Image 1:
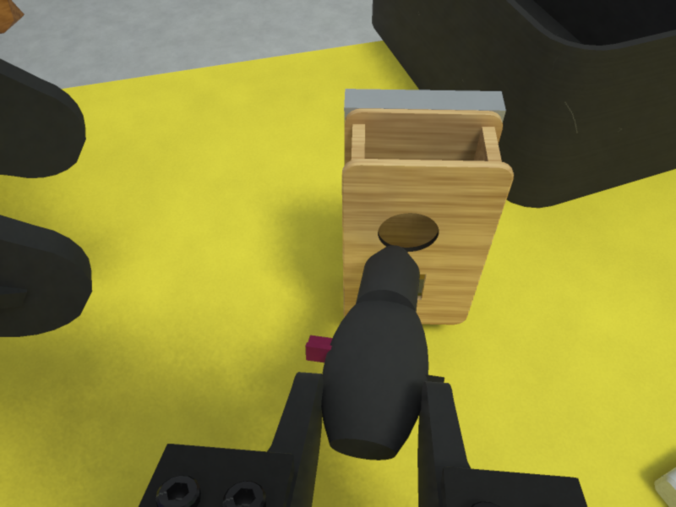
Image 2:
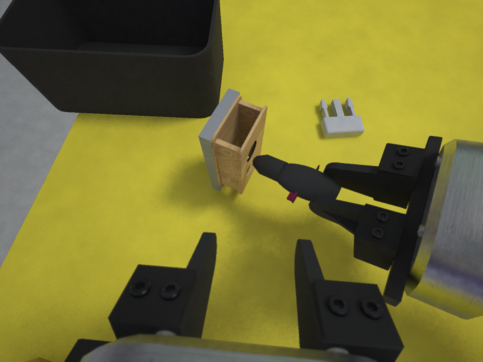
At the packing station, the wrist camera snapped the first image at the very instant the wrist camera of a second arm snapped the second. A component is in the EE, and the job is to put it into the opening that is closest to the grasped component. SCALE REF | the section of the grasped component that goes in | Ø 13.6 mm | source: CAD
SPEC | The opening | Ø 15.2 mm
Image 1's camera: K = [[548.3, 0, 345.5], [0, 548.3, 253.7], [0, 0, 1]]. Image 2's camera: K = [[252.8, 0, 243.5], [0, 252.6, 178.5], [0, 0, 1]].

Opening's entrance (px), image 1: [408, 233]
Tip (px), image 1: [394, 256]
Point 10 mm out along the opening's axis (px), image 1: [409, 265]
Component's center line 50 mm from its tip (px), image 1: [366, 427]
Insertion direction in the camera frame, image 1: [0.03, -0.79, 0.61]
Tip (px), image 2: [255, 160]
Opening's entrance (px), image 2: [251, 151]
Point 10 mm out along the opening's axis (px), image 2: [266, 157]
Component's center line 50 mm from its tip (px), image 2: [329, 192]
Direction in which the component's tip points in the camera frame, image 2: [-0.82, -0.39, 0.43]
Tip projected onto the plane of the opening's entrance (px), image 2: [249, 158]
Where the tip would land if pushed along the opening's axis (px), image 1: [393, 243]
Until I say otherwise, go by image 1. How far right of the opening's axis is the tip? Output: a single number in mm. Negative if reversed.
-3.7
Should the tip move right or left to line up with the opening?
Right
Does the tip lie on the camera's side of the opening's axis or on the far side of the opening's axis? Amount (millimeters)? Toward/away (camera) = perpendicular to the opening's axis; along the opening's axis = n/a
Far side, 3.7 mm
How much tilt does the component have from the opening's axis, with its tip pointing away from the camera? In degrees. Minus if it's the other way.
15
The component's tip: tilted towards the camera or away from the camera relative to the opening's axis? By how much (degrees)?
Away, 15°
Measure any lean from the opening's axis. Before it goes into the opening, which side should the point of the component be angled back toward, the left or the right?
It should be angled back toward the left.
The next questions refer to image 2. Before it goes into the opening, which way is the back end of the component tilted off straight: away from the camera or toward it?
The back end is tilted 16° toward the camera.
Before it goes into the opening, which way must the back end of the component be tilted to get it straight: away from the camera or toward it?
The back end must be tilted 16° away from the camera.
